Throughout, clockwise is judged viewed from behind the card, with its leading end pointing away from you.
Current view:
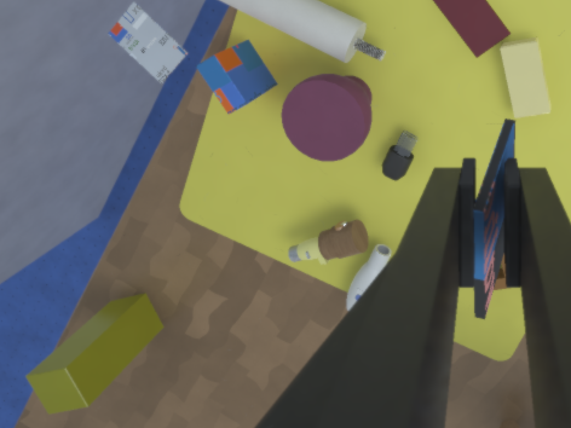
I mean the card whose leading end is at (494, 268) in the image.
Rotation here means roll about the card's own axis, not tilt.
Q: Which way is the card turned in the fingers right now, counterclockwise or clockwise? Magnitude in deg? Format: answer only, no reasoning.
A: 14.5 degrees clockwise
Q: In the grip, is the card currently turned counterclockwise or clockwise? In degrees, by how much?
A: 14.5 degrees clockwise
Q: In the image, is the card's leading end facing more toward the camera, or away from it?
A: away
